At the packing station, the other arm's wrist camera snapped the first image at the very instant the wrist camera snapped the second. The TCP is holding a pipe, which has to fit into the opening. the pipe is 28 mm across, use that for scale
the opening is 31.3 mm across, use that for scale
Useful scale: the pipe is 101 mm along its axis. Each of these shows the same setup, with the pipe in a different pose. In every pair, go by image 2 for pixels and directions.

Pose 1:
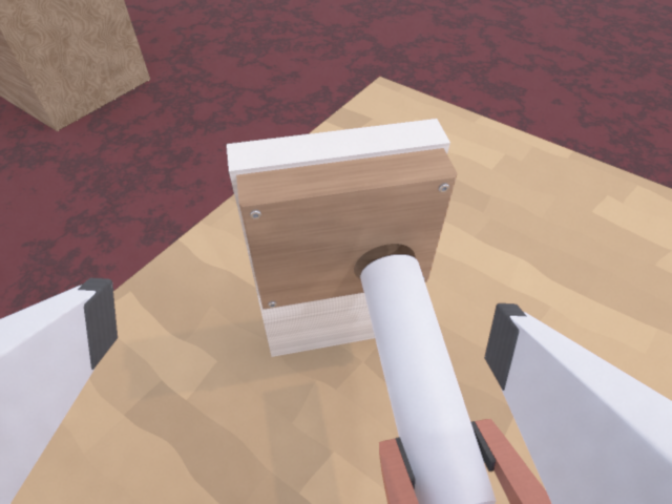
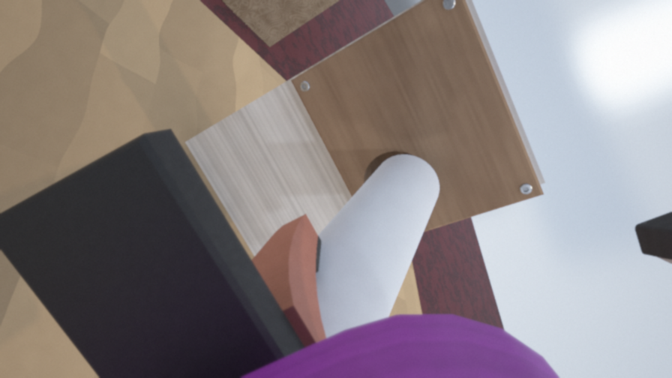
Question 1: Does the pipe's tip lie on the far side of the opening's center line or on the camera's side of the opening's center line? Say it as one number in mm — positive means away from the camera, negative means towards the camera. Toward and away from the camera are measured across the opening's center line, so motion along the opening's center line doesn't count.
-4.9
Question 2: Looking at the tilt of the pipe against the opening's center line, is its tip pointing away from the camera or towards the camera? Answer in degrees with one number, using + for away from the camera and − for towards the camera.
-3
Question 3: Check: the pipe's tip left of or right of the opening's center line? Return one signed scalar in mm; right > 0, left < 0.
3.8
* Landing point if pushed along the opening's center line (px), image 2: [408, 178]
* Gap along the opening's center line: 9.2 mm

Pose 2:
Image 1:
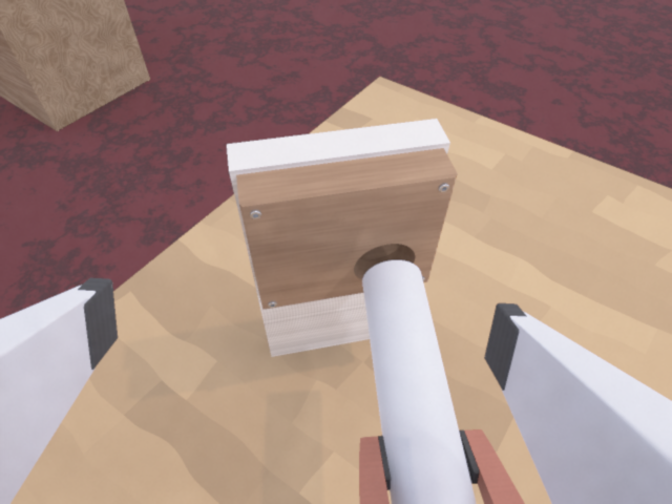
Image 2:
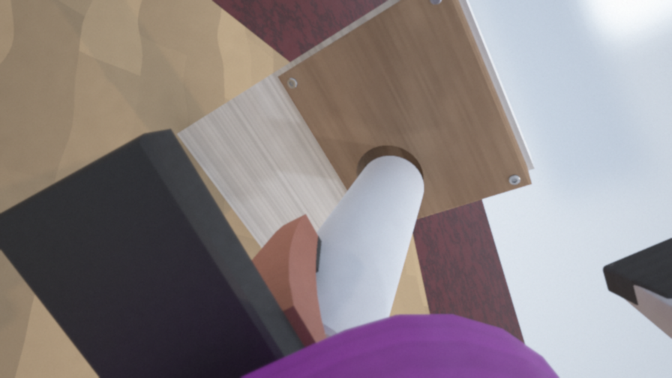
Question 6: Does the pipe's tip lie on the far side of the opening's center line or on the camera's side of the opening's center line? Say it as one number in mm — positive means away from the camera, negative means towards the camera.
-2.3
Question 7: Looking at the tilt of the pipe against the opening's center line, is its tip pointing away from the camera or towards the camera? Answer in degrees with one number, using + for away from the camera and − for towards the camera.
8
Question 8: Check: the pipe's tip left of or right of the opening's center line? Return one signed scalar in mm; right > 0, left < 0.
2.4
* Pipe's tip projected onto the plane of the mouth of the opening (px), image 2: [395, 174]
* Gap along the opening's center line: 11.8 mm

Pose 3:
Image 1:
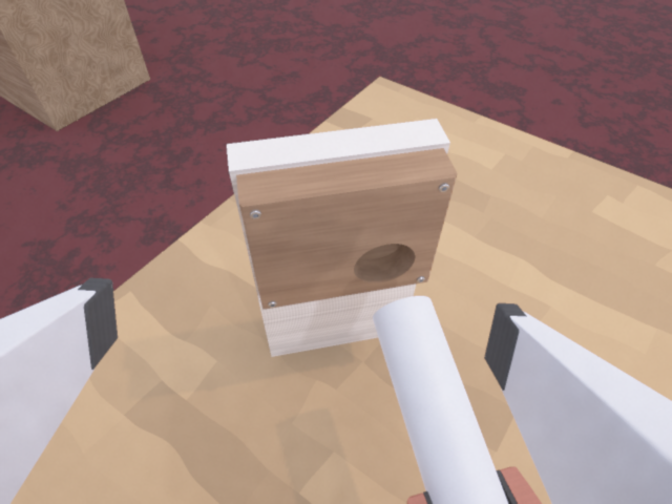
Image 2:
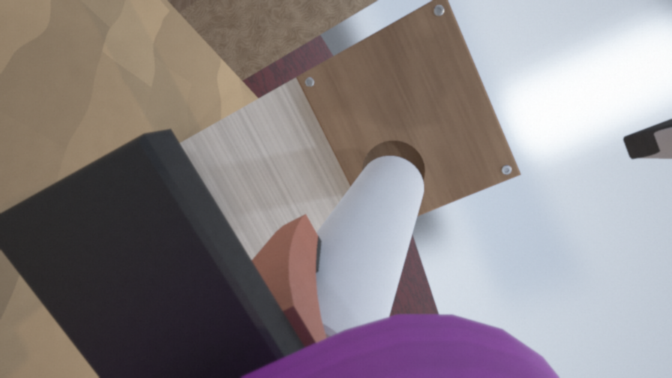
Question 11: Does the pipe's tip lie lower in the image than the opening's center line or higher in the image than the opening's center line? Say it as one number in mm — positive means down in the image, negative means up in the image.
0.8
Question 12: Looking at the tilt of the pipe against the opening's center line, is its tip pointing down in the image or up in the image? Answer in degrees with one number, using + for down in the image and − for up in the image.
-7
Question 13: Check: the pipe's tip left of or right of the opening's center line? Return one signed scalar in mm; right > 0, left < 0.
0.3
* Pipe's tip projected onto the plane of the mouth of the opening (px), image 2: [393, 173]
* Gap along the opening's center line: 26.9 mm

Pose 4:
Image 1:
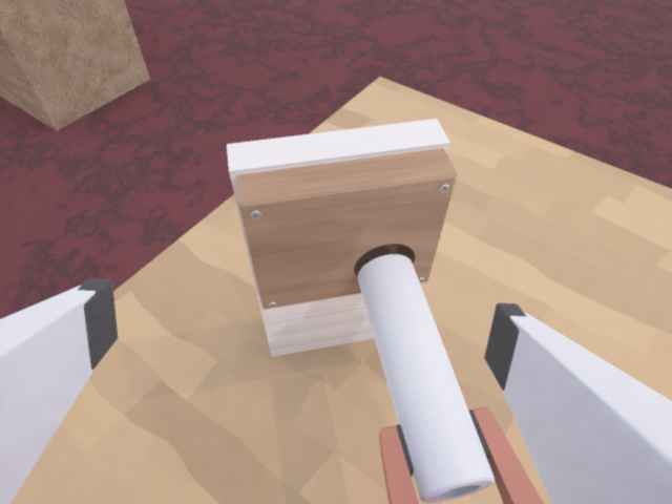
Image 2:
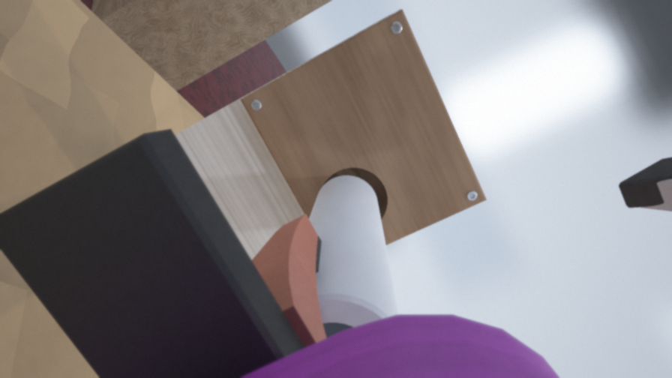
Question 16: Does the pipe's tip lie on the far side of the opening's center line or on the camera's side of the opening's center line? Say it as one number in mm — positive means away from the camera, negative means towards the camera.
1.5
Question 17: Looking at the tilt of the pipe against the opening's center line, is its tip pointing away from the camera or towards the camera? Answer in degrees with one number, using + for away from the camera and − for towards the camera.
0
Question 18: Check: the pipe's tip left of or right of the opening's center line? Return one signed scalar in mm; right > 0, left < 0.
-2.9
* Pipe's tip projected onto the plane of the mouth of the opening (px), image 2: [346, 203]
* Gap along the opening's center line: 2.5 mm

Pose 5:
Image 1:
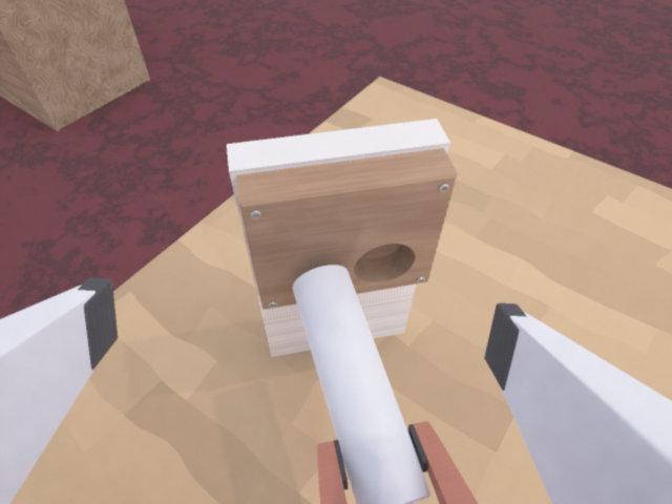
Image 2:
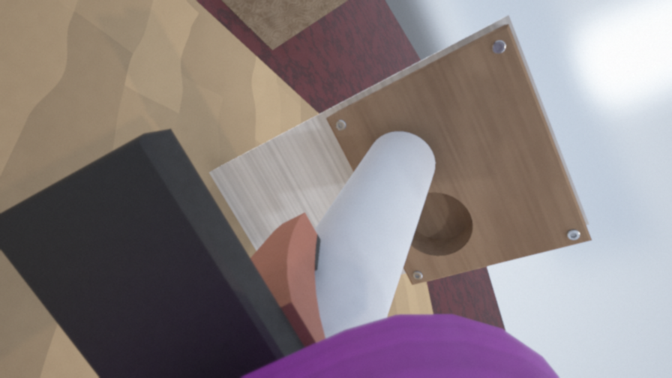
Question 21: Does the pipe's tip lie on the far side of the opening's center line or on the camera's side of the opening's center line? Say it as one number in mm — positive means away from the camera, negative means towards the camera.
-24.8
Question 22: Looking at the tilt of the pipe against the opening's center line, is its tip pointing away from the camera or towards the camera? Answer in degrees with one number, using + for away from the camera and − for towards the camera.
-9
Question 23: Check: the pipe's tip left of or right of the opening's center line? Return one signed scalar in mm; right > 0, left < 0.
-21.4
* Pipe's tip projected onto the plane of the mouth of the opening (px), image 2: [402, 160]
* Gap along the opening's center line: 3.3 mm
